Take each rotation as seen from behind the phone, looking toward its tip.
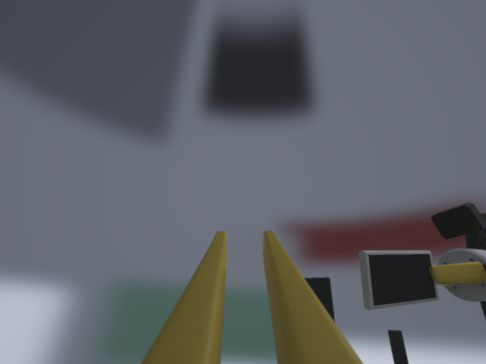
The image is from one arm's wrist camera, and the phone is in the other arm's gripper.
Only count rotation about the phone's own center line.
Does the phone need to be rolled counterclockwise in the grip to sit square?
No
